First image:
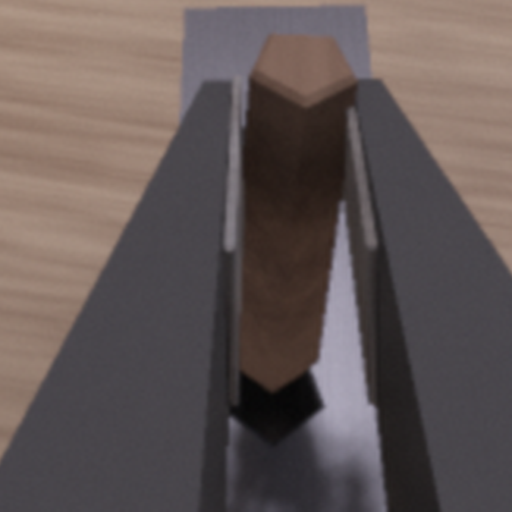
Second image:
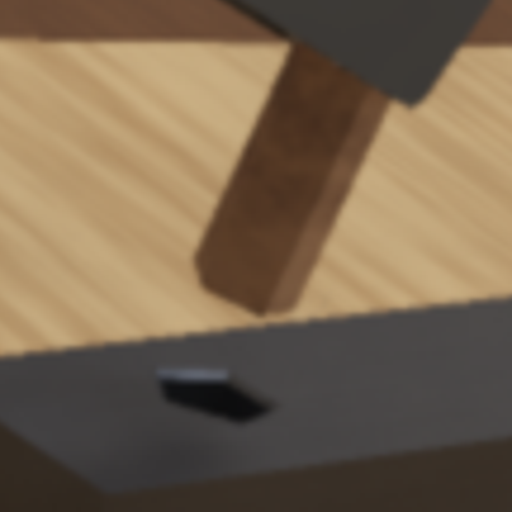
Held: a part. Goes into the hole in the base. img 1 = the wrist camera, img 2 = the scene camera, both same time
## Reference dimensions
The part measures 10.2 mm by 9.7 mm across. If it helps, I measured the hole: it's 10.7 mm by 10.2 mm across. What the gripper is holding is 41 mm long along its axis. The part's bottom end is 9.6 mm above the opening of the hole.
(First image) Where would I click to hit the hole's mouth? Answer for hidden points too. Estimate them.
(272, 390)
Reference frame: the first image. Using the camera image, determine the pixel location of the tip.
(271, 350)
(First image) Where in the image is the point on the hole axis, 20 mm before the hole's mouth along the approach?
(269, 303)
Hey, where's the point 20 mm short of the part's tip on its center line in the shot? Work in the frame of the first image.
(285, 222)
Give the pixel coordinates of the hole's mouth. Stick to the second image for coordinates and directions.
(214, 394)
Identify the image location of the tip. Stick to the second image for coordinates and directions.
(237, 295)
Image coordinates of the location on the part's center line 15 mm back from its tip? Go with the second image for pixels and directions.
(306, 146)
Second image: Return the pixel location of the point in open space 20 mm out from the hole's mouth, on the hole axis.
(262, 187)
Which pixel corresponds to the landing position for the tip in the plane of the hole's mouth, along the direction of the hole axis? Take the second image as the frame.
(214, 394)
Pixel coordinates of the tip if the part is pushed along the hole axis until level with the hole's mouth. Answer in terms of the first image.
(272, 390)
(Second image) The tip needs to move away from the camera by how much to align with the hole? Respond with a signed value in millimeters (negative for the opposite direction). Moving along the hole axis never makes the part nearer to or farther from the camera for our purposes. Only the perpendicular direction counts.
0.0
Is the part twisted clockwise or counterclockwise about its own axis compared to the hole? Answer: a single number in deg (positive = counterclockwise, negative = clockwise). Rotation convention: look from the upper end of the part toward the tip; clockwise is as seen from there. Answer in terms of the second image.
0
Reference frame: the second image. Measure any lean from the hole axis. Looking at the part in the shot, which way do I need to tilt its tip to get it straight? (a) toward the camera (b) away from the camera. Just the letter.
b
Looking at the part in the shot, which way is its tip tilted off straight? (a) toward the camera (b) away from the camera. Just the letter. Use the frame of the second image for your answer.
a
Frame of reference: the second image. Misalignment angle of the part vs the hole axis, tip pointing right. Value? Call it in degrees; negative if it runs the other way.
-11
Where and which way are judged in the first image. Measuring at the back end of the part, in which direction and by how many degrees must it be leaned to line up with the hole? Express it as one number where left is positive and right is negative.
+5°
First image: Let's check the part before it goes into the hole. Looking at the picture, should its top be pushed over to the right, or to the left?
Left
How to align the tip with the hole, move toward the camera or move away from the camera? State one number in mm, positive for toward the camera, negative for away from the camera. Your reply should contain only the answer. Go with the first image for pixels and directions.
0.0
